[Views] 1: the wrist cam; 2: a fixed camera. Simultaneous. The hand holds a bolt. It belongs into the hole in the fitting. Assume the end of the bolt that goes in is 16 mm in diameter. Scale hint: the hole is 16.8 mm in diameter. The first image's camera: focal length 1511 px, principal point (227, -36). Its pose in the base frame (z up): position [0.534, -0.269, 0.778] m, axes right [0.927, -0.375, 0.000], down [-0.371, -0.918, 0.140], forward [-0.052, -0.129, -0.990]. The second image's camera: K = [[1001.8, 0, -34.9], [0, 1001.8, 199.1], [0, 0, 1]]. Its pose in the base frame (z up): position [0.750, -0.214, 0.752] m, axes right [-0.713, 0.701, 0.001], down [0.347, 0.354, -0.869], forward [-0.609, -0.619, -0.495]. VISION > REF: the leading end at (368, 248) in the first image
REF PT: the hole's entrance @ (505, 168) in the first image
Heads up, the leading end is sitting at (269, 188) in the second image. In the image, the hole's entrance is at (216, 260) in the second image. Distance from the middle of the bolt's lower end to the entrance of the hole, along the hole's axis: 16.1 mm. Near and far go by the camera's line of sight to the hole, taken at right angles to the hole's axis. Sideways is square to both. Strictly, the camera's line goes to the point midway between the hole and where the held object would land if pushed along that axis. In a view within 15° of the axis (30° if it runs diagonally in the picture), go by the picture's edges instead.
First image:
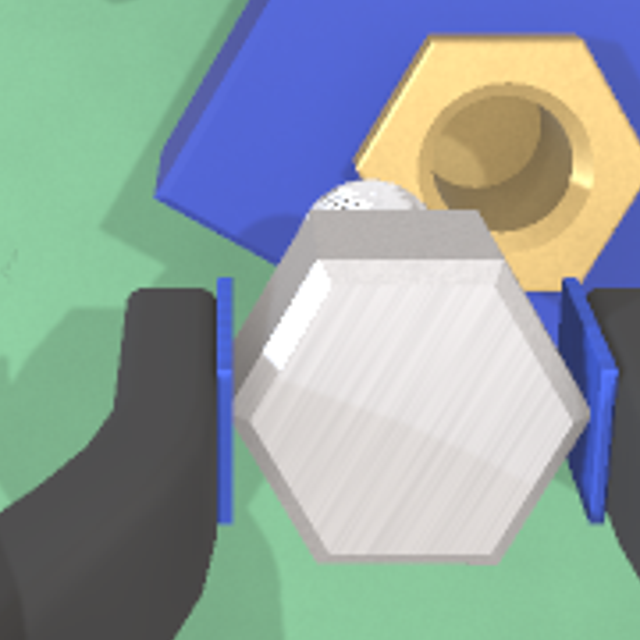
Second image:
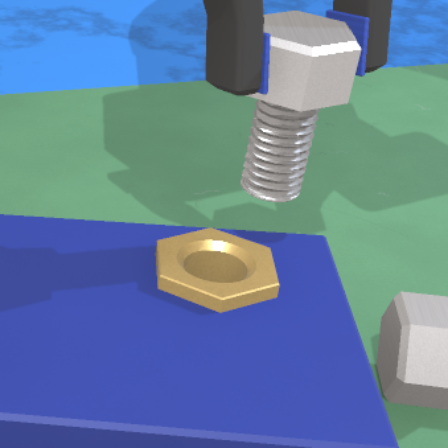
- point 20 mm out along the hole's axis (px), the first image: (540, 221)
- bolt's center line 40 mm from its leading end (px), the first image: (404, 395)
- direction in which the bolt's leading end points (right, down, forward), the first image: [0.02, -0.11, 0.99]
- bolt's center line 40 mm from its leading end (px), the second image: (299, 48)
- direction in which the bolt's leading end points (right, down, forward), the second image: [-0.03, 0.86, 0.51]
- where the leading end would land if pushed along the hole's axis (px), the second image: (260, 239)
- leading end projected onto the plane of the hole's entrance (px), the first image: (355, 203)
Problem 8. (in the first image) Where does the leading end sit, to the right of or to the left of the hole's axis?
left
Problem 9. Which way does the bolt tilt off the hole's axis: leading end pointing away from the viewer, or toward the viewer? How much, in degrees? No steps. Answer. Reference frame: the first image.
away, 2°
